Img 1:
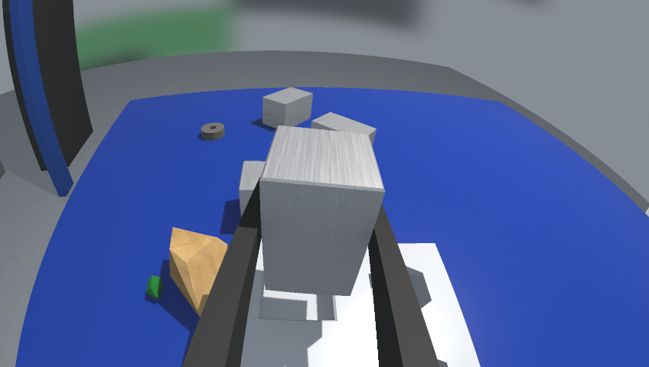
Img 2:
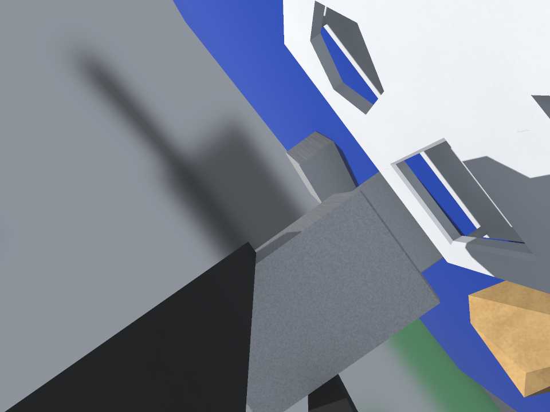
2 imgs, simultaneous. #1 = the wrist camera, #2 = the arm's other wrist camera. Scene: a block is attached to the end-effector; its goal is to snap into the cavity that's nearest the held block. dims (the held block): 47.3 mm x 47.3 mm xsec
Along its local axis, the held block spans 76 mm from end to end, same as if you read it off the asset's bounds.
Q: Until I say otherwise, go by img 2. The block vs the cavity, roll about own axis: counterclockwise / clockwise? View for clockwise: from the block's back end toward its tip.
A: Clockwise

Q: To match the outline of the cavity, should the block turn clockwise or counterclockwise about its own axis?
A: Counterclockwise
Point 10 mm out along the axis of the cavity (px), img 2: [428, 215]

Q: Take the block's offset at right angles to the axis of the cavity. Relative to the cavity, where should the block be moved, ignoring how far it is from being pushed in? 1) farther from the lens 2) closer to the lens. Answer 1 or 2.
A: 1

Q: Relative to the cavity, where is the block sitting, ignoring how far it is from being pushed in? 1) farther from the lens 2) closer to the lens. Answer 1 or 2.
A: 2
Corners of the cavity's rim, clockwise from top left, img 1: [266, 259], [330, 262], [334, 319], [260, 316]
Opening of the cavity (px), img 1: [297, 288]

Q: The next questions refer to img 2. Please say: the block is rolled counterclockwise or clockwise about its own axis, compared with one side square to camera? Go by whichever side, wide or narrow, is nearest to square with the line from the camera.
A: Clockwise
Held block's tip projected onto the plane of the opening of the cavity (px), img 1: [305, 289]
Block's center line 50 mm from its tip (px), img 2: [282, 304]
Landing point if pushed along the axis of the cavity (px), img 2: [441, 191]
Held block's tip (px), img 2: [378, 236]

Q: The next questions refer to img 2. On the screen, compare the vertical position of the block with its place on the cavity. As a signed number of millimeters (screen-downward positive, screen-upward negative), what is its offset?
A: -4.9 mm

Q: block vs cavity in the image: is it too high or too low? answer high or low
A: high
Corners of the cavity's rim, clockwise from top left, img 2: [393, 166], [444, 142], [532, 257], [450, 242]
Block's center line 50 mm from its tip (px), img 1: [317, 198]
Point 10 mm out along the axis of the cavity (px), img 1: [298, 280]
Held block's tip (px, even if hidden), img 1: [309, 261]
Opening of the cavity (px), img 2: [448, 202]
